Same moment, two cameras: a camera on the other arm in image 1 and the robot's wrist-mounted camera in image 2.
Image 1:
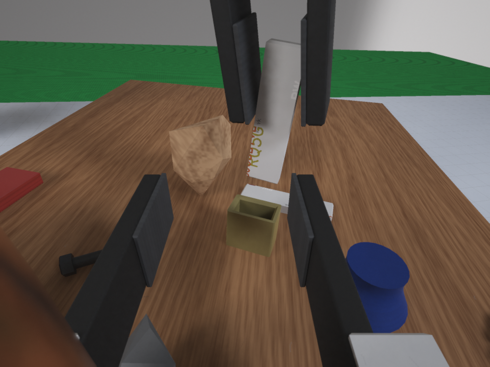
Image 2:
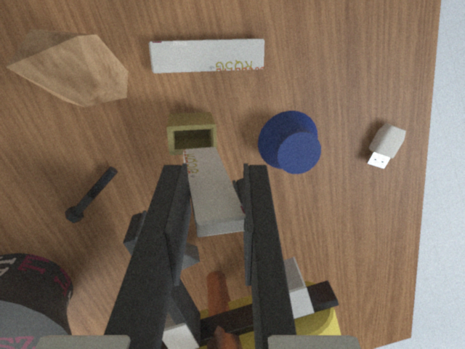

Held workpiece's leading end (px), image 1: (263, 178)
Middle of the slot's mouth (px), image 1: (254, 207)
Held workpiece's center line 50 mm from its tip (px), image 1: (282, 75)
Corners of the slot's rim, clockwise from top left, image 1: (240, 197), (275, 206), (271, 218), (233, 209)
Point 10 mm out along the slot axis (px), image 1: (256, 192)
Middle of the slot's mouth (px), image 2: (192, 139)
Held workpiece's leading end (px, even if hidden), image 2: (199, 153)
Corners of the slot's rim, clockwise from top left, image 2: (172, 131), (211, 129), (211, 148), (174, 150)
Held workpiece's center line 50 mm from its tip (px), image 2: (216, 207)
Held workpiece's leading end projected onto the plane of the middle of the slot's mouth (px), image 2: (197, 139)
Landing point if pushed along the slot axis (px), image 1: (259, 208)
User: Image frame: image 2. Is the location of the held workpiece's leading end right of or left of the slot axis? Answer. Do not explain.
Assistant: Right
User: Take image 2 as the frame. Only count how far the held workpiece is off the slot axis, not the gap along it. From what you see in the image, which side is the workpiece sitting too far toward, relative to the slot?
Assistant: The right
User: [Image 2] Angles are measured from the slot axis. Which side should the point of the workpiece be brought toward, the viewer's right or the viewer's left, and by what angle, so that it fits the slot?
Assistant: The viewer's right, 3°
